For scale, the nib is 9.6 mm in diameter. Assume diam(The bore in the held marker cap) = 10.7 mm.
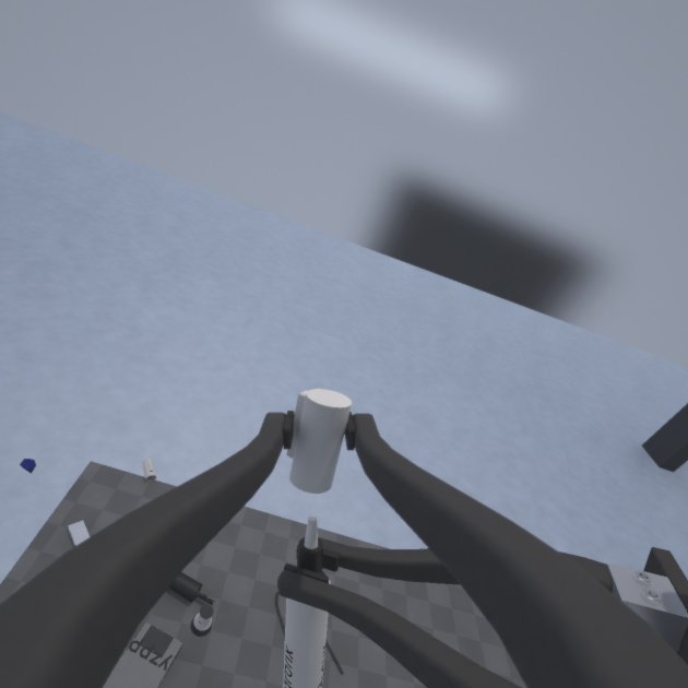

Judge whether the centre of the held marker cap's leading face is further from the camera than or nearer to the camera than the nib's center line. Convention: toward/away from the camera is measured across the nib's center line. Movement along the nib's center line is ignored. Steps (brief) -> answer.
Leading end at (310, 481), nib at (312, 518)
Gap along the axis ≈ 18.0 mm
Pushed straight on, it lands at (307, 529)
Its miss has a component of 11.7 px nearer to the camera
Scale that way ≈ 1.94 px/mm
Offset = 11.7 / 1.94 = 6.0 mm
Answer: nearer
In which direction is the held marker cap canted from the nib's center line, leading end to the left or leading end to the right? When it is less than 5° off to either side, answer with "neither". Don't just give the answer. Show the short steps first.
Leading end at (310, 481)
20 mm back along its center line: (323, 423)
If it were straight, that would be at (313, 422)
The difference has a component of 9.6 px to the right
At about 3.38 px/mm, that's 9.6 / 3.38 = 2.8 mm
Its back end leans asin(2.8 / 20) = 8° that way, so its leading end points to the left
Answer: left
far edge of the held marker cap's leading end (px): (311, 470)
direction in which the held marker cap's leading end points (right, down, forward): [-0.19, 0.93, 0.31]
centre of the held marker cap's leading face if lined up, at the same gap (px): (315, 471)
